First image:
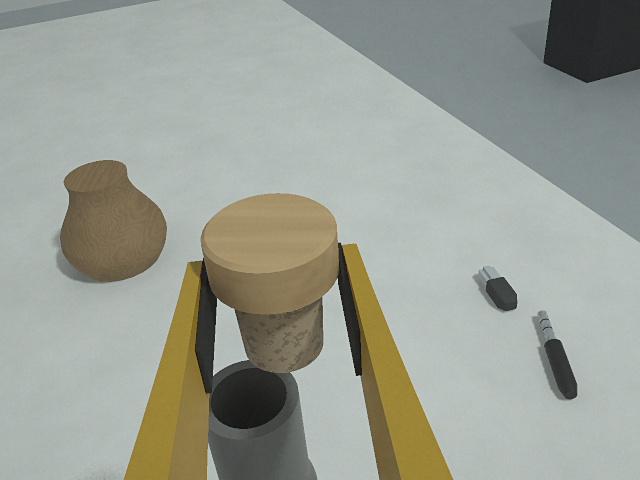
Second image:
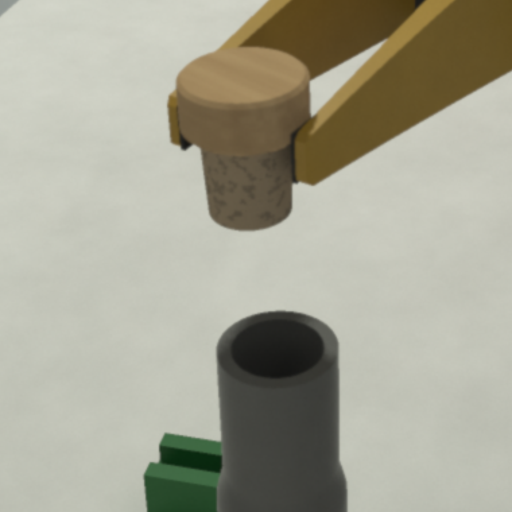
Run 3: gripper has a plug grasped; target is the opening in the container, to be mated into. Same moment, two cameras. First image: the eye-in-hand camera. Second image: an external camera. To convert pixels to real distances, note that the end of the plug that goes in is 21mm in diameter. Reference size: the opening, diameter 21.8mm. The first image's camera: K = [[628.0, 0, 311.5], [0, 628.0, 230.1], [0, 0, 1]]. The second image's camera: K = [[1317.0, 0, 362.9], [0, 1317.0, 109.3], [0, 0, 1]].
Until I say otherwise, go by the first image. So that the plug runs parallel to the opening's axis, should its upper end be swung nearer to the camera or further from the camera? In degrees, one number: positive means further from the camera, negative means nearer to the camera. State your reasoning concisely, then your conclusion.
Tip at (284, 343)
30 mm back along its center line: (270, 244)
If it were straight, that would be at (269, 245)
The difference has a component of 0.6 px further from the camera
At about 2.7 px/mm, that's 0.6 / 2.7 = 0.2 mm
Its upper end leans asin(0.2 / 30) = 0° that way
=> 0
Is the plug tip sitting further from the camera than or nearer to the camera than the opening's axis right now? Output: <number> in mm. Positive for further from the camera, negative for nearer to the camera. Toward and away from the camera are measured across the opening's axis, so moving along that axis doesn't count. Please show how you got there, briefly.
The first image: tip at (284, 343), opening at (248, 396)
The second image: tip at (250, 207), opening at (277, 347)
Let g be the gap along the axis, d the offset away from the first image's camera, and s the offset to the right in the first image
s ≈ 11.7 mm
In the first image it looks 10.4 mm out along the axis: 0.66 g + 0.75 d - 0.04 s = 10.4
In the second image it looks 32.2 mm out along the axis: 0.78 g - 0.55 d + 0.29 s = 32.2
Solving: g = 29.1 mm, d = -11.1 mm
=> -11.1
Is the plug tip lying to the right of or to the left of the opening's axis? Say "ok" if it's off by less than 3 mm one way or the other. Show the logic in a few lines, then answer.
Tip at (284, 343), opening at (248, 396)
Gap along the axis ≈ 29.0 mm
Pushed straight in, it lands at (295, 418)
Its miss has a component of 42.4 px to the right
Scale that way ≈ 3.62 px/mm
Offset = 42.4 / 3.62 = 11.7 mm
=> right
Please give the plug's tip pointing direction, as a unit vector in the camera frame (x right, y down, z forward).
[0.07, 0.82, 0.57]
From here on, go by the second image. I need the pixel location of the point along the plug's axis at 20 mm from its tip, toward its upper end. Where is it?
(246, 132)
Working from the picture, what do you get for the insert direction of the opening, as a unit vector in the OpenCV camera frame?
[-0.01, 0.88, 0.47]
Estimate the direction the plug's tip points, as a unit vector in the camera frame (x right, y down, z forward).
[0.01, 0.88, 0.48]
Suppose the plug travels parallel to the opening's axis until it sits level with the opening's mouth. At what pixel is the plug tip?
(254, 309)
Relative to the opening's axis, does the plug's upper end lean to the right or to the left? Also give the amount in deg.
1° left
